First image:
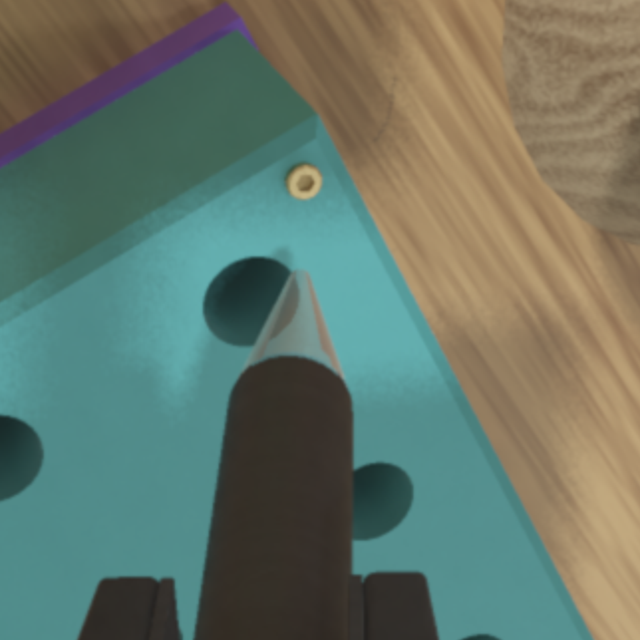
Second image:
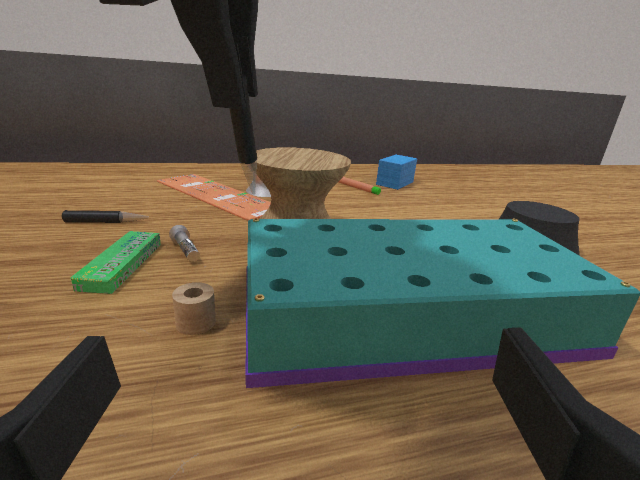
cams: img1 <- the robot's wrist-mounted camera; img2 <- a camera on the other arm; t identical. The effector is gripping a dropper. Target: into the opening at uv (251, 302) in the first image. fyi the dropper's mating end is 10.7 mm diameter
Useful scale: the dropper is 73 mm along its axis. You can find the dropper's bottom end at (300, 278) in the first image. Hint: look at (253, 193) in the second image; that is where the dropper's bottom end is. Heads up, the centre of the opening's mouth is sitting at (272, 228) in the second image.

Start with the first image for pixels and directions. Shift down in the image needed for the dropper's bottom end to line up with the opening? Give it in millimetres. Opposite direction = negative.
+13.4
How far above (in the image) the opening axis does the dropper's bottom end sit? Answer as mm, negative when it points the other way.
+13.4
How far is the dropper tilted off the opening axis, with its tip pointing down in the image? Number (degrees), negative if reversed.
-1
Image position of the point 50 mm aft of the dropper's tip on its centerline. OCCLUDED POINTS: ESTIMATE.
(277, 589)
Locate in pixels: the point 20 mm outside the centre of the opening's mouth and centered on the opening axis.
(300, 381)
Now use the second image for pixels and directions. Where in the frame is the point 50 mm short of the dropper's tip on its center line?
(241, 119)
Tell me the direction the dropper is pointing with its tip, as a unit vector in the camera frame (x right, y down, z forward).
[0.01, 0.73, 0.68]
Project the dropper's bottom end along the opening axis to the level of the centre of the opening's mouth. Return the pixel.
(253, 225)
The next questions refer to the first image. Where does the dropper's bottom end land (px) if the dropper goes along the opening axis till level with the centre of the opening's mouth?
(245, 200)
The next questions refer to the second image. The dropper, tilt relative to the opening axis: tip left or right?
right
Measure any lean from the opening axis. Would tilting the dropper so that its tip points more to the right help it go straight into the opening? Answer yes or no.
no
